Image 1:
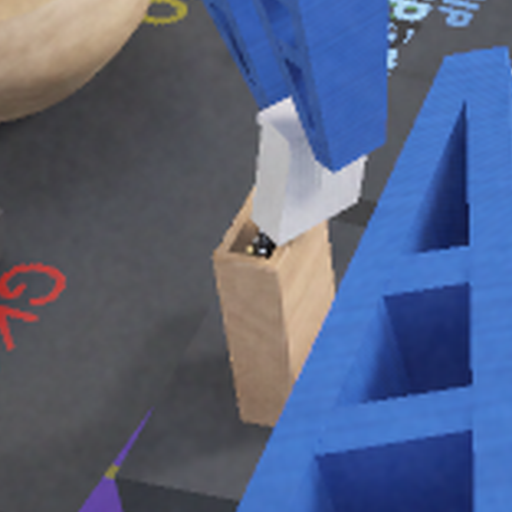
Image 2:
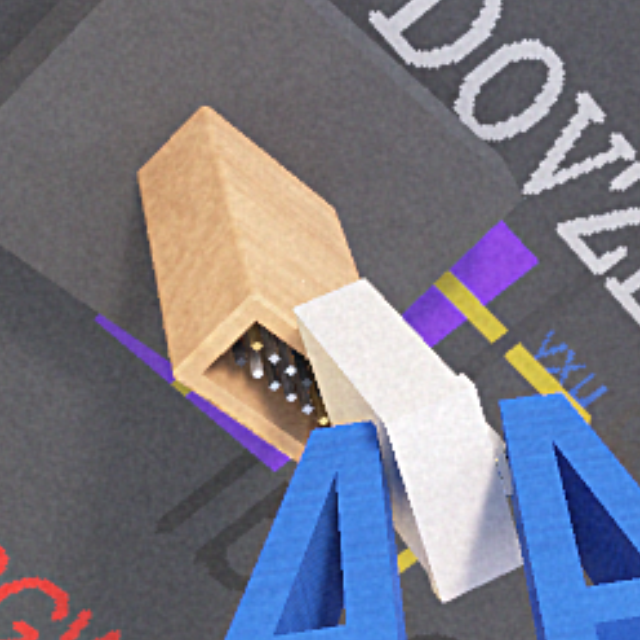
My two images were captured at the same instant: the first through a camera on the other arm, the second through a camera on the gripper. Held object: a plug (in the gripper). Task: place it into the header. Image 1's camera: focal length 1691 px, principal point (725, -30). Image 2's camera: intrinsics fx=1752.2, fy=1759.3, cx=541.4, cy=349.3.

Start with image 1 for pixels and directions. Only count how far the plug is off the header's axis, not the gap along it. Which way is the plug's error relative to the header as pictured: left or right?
Right

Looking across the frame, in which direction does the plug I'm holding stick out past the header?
To the right.

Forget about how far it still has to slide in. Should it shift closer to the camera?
No

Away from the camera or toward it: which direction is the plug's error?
Toward the camera.

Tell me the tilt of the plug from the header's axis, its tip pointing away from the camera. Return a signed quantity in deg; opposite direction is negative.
6

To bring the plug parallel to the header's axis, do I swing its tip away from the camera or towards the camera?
Towards

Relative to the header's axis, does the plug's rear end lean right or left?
Right

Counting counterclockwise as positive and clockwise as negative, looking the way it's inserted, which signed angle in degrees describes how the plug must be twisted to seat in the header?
31°

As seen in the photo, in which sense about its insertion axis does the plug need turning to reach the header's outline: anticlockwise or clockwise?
anticlockwise

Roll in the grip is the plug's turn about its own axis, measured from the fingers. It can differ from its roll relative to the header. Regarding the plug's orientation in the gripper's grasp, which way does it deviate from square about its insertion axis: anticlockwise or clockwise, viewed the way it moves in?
Anticlockwise

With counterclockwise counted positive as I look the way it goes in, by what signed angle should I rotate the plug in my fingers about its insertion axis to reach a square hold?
-7°
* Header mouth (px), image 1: (268, 220)
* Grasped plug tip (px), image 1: (304, 211)
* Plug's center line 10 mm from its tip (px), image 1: (311, 167)
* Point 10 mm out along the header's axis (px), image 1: (261, 172)
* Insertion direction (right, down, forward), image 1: [-0.05, 0.80, 0.59]
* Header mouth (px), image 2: (293, 393)
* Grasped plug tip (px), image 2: (352, 367)
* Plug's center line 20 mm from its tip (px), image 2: (440, 475)
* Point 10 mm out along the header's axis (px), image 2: (312, 461)
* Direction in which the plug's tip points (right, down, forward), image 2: [-0.42, -0.39, 0.82]
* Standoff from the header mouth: 3.4 mm
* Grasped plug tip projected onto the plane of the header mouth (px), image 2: (345, 346)
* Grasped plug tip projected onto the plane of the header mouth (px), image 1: (306, 227)

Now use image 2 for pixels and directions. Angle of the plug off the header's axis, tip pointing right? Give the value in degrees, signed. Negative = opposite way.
-11

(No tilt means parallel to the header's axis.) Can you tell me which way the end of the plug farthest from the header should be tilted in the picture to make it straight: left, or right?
Left
